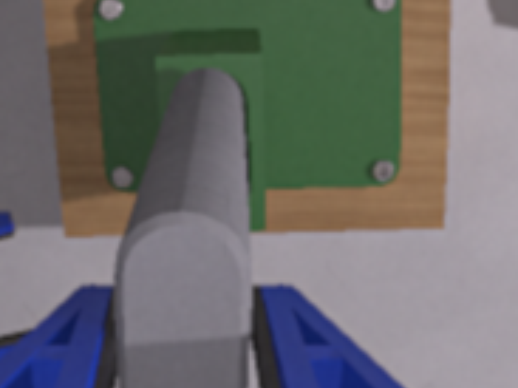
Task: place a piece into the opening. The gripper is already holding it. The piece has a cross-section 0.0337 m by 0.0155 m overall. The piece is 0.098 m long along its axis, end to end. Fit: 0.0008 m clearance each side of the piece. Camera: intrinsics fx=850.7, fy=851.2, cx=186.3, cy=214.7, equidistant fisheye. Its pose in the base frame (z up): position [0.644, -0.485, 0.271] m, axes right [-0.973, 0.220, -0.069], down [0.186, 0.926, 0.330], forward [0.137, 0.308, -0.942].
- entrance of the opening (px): [212, 145]
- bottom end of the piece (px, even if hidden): [206, 141]
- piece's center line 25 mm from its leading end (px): [202, 173]
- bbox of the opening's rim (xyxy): [173, 70, 250, 218]
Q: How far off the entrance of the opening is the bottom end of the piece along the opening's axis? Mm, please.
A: Hard to tell when looking along the axis: about 0 to 7 mm. A side view would settle it.
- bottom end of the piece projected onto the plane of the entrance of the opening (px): [207, 137]
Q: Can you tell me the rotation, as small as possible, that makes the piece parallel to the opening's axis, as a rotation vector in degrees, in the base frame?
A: [0, 1, 0]
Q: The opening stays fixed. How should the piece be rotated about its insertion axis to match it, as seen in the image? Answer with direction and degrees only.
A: counterclockwise 2.8 degrees
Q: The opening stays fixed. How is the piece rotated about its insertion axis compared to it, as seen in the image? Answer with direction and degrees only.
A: clockwise 2.8 degrees
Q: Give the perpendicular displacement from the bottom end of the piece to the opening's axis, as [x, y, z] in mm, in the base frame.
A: [-0.7, 2.3, 0.0]
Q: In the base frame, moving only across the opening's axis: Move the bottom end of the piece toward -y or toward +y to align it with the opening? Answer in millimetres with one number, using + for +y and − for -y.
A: 2.3
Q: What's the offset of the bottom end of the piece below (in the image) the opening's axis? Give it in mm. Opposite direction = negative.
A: -2.1
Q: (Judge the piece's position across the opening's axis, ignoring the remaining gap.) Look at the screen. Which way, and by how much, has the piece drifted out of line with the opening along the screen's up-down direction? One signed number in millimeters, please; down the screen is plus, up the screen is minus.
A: -2.1 mm
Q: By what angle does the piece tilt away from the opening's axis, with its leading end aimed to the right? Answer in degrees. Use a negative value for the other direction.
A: -1.1
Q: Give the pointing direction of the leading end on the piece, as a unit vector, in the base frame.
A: [0.02, 0.00, -1.00]
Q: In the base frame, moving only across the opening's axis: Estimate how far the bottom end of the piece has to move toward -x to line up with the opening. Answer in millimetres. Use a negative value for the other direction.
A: 0.7
